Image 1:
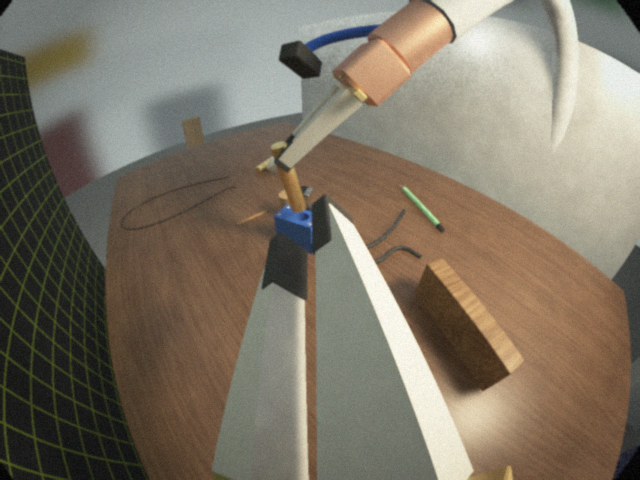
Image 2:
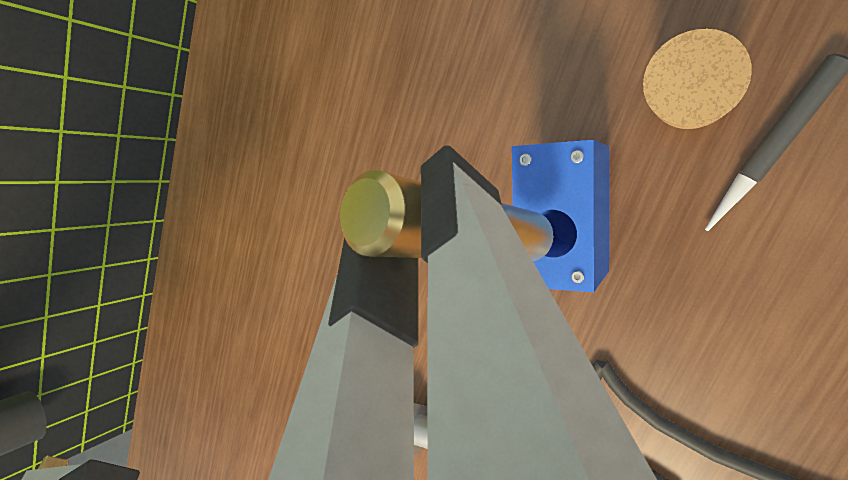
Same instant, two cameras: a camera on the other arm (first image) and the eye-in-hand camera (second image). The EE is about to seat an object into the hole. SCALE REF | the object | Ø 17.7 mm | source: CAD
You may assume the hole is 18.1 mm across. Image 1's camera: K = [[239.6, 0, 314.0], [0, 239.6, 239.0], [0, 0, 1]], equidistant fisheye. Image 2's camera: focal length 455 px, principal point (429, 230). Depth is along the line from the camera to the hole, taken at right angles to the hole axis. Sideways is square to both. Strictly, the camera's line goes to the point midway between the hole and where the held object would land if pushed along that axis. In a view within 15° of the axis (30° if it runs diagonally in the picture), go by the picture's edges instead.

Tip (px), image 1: (299, 209)
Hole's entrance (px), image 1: (302, 216)
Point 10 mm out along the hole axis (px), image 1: (301, 209)
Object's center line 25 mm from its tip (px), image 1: (293, 192)
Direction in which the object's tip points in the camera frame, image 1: [0.23, 0.73, 0.64]
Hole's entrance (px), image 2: (552, 233)
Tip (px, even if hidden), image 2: (530, 236)
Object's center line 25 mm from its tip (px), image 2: (498, 231)
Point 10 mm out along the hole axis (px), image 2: (545, 236)
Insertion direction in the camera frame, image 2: [0.48, -0.10, 0.87]
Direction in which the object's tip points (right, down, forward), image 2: [0.58, 0.07, 0.81]
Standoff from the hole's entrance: 12.9 mm
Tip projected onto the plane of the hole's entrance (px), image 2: (540, 232)
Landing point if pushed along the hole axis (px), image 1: (300, 218)

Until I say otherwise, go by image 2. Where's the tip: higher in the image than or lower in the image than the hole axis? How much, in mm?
2.0 mm higher

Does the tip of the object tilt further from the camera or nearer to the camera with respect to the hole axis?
Nearer

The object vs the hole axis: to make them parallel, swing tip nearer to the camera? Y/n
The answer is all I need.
No

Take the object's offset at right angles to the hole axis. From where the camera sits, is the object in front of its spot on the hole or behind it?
behind

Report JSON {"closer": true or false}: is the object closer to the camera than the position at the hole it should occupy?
{"closer": false}

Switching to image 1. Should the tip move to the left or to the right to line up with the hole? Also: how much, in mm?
2.6 mm right

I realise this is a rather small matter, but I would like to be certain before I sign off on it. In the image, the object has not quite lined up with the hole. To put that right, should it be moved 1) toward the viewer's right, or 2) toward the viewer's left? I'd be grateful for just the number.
1
